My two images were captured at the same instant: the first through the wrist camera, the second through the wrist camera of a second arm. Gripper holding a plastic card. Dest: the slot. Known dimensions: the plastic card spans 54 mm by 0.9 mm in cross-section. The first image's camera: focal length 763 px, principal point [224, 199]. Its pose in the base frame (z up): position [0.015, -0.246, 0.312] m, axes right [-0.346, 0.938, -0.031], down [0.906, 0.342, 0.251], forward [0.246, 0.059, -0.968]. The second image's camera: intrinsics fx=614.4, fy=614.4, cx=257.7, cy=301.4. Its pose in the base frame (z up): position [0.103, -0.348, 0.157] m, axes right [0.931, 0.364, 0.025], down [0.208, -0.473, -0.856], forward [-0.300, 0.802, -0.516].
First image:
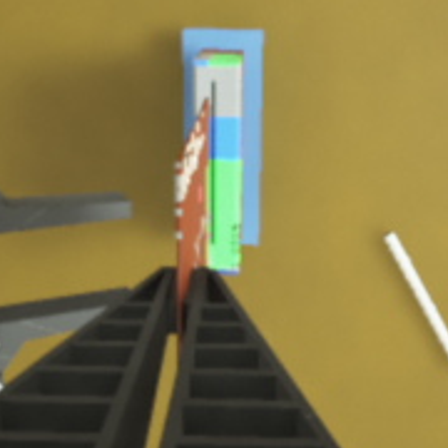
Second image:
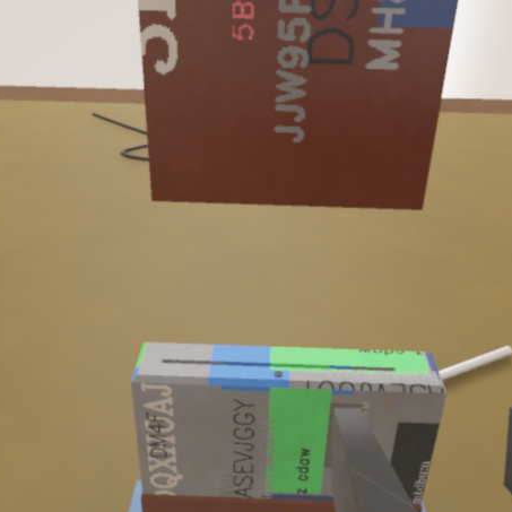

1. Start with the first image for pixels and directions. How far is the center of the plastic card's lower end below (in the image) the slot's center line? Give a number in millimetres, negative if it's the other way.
0.0
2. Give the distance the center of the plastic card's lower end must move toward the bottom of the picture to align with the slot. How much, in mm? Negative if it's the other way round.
0.0
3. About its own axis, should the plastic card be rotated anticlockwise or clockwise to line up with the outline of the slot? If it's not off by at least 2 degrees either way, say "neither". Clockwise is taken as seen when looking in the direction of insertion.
neither
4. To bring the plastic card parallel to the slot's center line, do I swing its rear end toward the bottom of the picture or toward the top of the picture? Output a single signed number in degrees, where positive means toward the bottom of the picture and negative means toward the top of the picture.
0
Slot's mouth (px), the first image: [213, 165]
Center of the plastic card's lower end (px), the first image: [206, 195]
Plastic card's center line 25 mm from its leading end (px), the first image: [201, 221]
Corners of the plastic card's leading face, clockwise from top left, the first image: [205, 102], [208, 102], [208, 283], [204, 283]
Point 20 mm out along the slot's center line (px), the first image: [210, 179]
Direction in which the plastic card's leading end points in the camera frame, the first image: [0.03, -0.25, 0.97]
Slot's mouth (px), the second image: [278, 365]
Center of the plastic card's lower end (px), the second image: [286, 205]
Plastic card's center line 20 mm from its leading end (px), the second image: [291, 102]
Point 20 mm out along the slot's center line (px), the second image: [282, 291]
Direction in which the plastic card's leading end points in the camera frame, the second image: [-0.02, 0.86, 0.52]
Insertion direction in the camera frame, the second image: [-0.02, 0.86, 0.52]
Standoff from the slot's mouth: 39.7 mm
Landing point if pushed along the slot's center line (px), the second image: [278, 365]
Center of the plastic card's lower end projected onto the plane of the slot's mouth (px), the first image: [213, 165]
